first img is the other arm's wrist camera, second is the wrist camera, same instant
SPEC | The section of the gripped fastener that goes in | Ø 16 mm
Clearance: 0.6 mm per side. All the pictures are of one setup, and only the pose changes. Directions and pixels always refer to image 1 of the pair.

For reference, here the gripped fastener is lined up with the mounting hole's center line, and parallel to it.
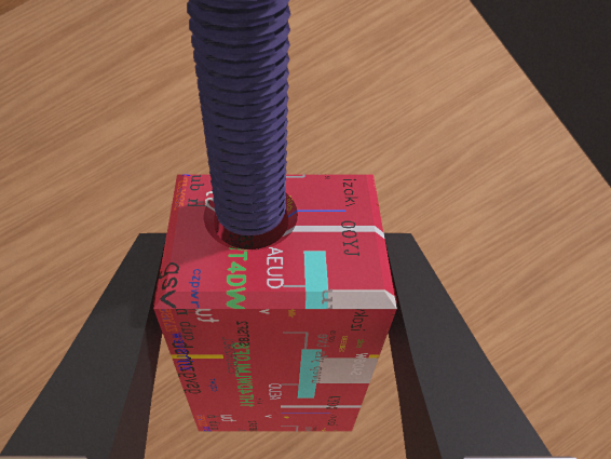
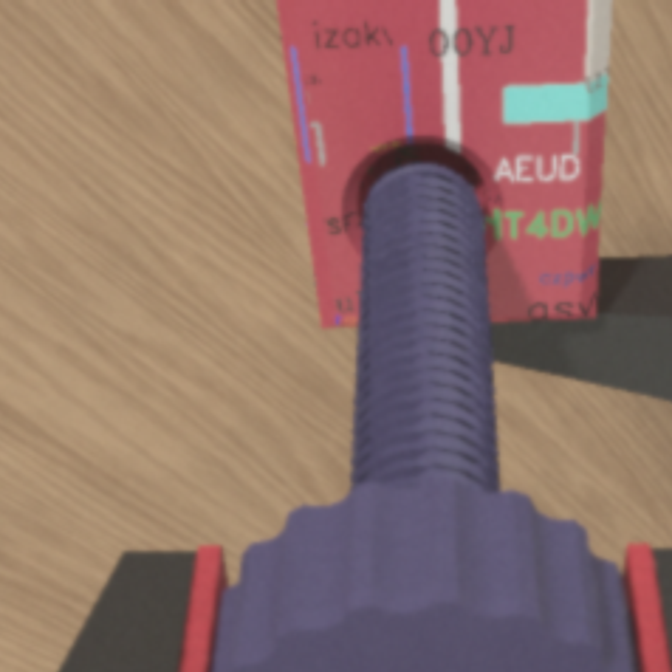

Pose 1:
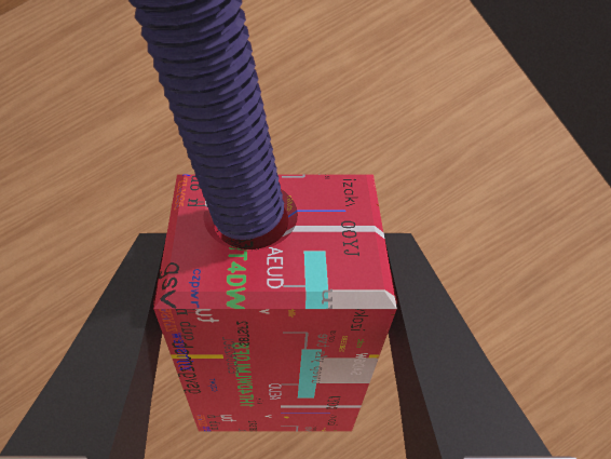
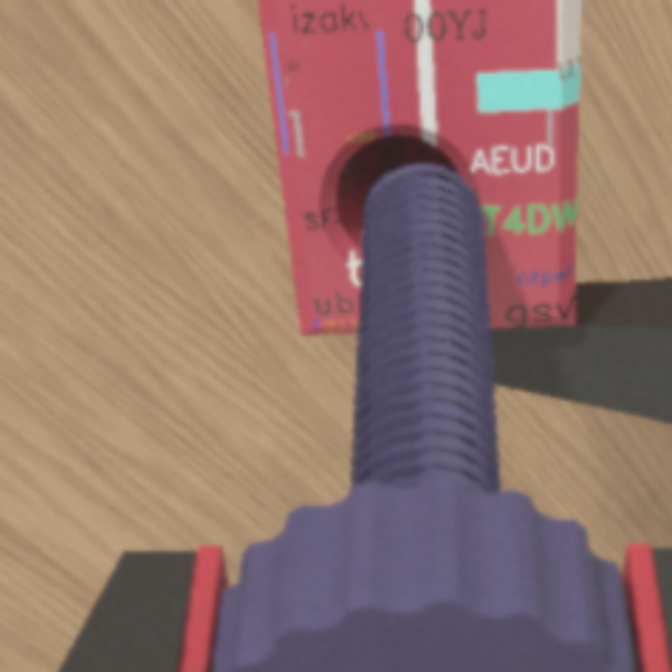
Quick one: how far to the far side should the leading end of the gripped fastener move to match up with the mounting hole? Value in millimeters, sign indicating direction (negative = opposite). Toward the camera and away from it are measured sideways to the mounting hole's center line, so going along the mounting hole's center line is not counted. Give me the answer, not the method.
+2.9
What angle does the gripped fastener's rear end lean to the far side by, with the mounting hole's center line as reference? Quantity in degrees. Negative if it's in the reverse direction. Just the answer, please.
+1
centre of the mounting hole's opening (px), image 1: (250, 214)
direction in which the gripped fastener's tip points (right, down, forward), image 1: [0.16, 0.60, 0.78]

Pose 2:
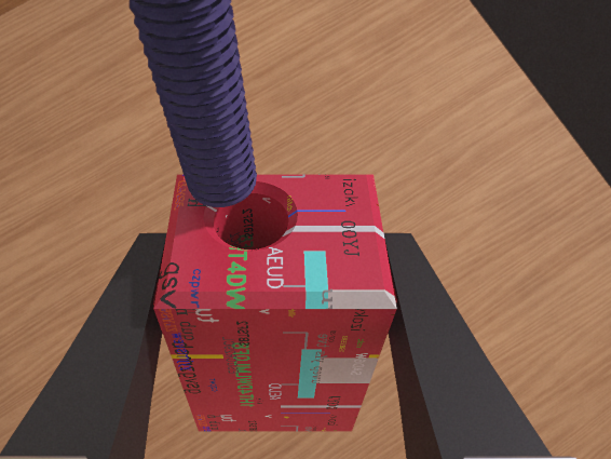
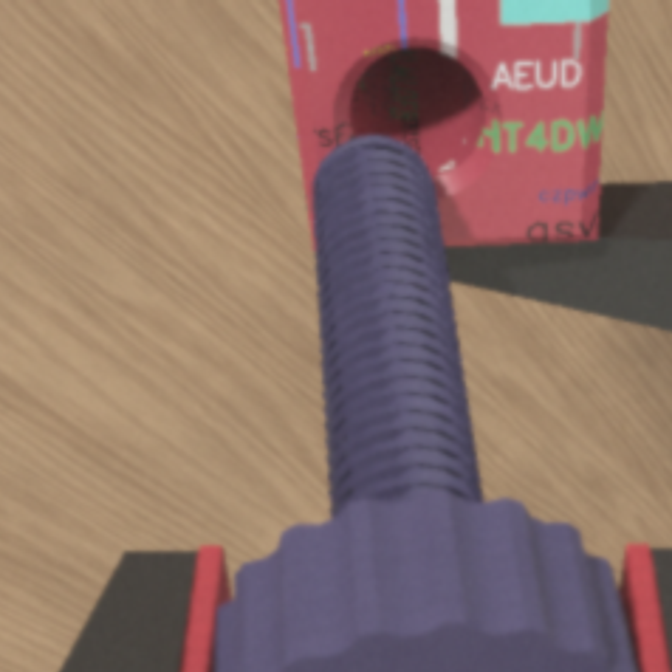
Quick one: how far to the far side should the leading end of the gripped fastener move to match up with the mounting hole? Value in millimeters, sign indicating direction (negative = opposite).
-6.7
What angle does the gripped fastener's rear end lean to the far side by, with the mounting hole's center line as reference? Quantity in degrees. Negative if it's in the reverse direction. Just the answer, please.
-4
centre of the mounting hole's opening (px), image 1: (250, 214)
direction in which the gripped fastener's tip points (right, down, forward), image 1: [0.07, 0.54, 0.84]

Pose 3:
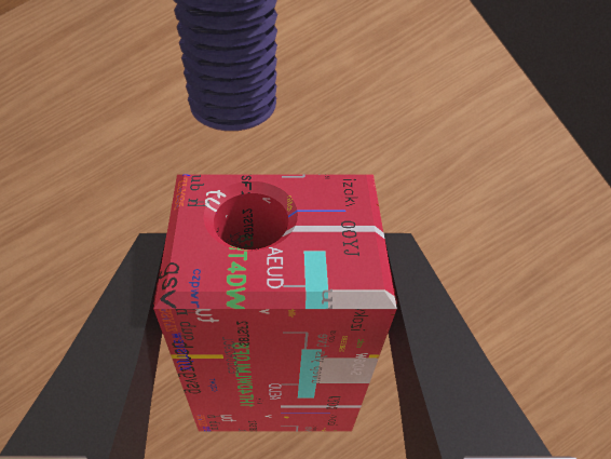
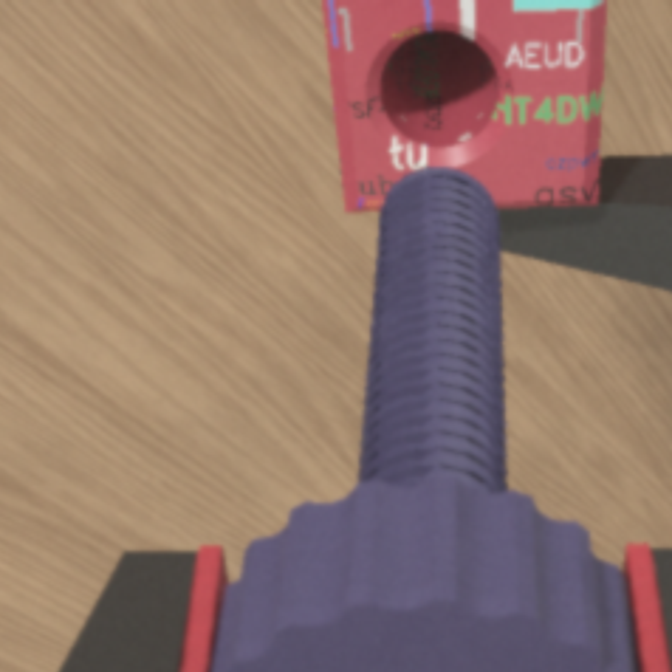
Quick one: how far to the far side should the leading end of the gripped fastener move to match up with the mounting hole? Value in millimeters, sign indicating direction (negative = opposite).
-0.3
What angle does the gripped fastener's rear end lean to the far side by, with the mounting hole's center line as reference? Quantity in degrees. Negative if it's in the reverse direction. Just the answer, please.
+1
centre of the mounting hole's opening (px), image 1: (250, 214)
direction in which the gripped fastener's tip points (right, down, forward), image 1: [0.00, 0.62, 0.79]

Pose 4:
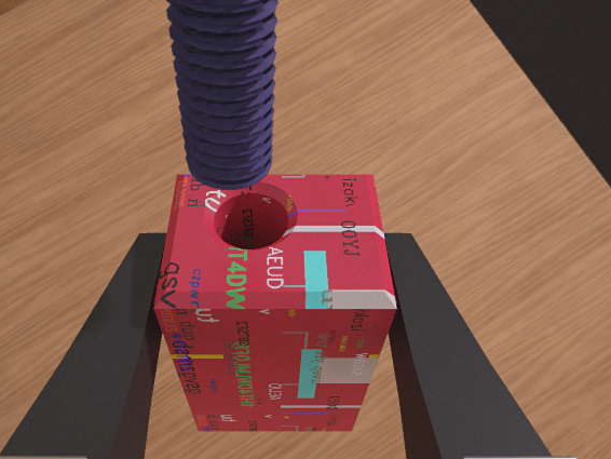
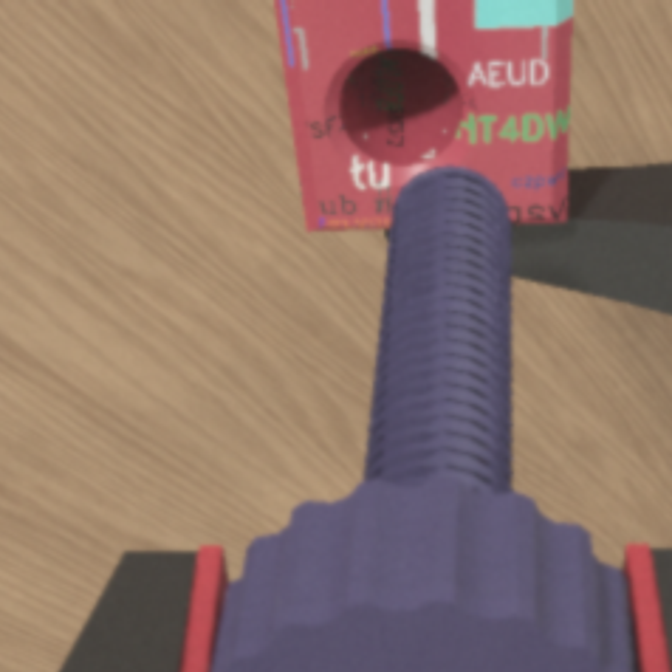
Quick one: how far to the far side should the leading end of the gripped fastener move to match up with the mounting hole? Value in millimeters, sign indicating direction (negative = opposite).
+6.1
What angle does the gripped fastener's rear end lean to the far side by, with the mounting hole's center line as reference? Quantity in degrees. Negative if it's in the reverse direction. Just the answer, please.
+2
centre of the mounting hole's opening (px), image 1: (250, 214)
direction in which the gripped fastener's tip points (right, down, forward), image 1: [-0.03, 0.64, 0.77]
